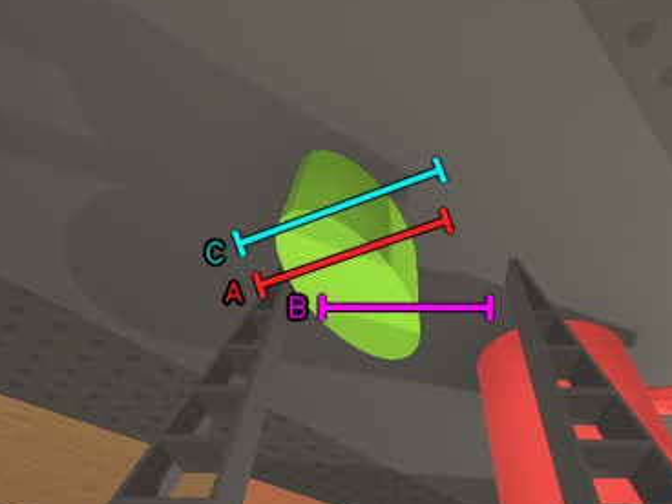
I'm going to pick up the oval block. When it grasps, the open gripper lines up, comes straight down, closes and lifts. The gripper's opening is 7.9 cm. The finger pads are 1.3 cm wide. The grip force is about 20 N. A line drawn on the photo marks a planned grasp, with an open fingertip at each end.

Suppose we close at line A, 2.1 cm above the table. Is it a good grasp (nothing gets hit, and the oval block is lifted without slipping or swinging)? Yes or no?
Yes
